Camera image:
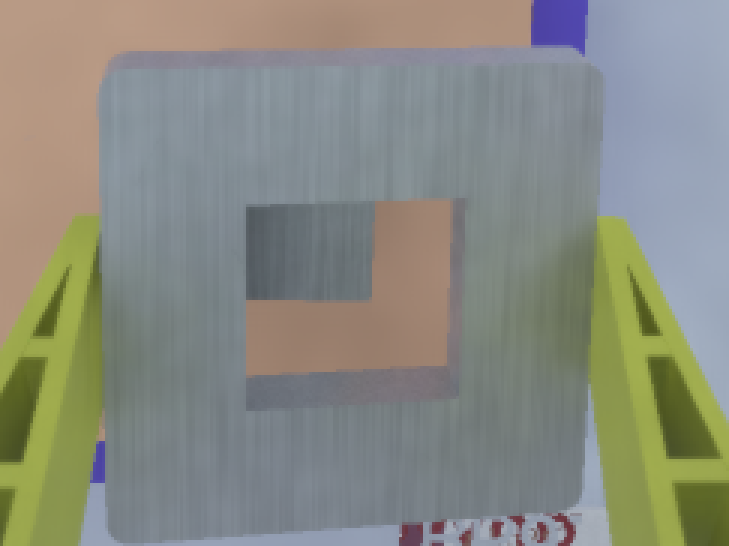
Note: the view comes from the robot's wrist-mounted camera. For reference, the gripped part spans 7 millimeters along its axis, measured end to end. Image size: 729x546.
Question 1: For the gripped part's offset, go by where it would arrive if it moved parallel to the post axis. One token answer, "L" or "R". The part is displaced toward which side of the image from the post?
R
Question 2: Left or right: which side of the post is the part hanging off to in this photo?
right
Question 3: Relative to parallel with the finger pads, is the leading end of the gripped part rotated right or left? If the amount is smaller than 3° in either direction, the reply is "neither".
Left
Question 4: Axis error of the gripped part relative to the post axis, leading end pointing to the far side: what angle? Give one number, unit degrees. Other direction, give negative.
-2
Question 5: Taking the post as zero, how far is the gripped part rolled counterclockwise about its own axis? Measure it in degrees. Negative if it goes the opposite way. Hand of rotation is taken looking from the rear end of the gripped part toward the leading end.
1
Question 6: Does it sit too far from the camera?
Yes.
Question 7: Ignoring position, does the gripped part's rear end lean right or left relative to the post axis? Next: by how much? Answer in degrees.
7° right
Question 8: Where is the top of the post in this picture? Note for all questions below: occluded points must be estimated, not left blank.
[276, 206]
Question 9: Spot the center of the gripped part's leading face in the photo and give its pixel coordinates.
[348, 275]
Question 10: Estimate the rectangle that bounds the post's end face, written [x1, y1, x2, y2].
[175, 107, 378, 302]
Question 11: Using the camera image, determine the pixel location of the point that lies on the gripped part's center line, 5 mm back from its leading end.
[353, 294]
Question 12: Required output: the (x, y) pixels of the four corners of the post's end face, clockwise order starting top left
[179, 107], [378, 113], [371, 302], [175, 298]
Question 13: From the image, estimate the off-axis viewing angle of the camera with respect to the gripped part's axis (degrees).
25
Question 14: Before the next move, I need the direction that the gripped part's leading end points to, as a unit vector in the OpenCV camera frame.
[-0.17, -0.18, 0.97]
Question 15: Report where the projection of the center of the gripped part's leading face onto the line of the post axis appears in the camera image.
[274, 218]
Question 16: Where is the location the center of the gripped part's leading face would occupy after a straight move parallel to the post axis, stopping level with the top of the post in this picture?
[348, 261]
